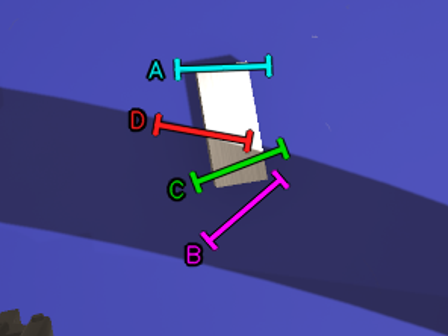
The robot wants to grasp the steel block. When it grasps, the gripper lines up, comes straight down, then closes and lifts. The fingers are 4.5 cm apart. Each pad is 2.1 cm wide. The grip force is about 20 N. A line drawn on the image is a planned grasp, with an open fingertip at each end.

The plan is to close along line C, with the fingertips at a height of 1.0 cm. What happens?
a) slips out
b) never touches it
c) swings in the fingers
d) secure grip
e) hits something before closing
d
